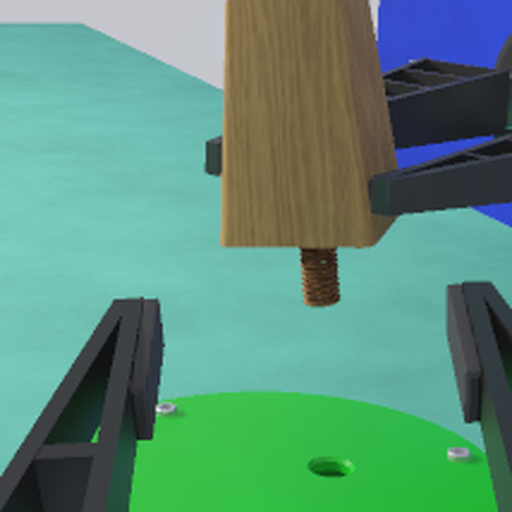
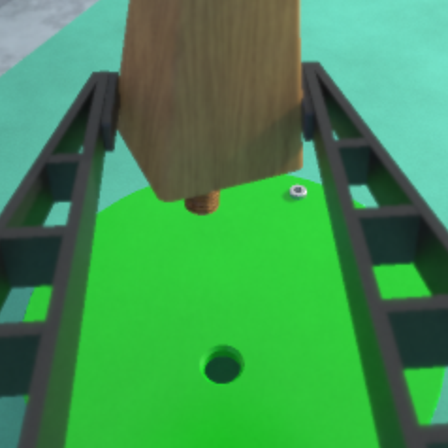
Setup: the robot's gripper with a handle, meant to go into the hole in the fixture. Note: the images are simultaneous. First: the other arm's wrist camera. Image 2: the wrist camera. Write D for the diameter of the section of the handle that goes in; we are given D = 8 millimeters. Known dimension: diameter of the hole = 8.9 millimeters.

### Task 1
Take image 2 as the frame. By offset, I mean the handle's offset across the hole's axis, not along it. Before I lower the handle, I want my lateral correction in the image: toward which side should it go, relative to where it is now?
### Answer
The right.
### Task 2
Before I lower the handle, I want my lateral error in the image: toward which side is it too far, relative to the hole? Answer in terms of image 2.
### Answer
The left.
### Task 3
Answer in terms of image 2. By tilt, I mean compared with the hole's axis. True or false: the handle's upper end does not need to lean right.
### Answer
true
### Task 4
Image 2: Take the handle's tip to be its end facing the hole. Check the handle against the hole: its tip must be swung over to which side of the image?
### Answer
Right
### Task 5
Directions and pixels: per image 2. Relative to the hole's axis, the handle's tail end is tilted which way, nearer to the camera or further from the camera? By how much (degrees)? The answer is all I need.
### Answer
Further, 4°
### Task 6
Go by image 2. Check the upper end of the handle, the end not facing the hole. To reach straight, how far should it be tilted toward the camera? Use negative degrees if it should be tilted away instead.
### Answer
4°
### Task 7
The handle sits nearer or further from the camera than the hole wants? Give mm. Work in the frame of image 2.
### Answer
Further, 10 mm.
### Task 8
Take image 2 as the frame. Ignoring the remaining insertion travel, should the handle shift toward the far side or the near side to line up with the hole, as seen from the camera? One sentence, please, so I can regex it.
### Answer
It should shift toward the near side.
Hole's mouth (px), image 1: (330, 466)
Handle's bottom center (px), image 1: (322, 301)
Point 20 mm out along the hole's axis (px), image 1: (335, 383)
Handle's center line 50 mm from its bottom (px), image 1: (303, 61)
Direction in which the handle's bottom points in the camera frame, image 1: [0.06, 0.96, 0.28]
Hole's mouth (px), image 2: (221, 364)
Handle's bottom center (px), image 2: (201, 204)
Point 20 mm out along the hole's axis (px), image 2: (219, 307)
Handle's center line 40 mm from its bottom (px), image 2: (210, 41)
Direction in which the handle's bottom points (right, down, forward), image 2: [-0.07, 0.90, 0.44]
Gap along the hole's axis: 42 mm
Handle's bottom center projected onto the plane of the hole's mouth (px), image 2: (209, 329)
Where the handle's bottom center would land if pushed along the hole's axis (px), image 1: (313, 485)
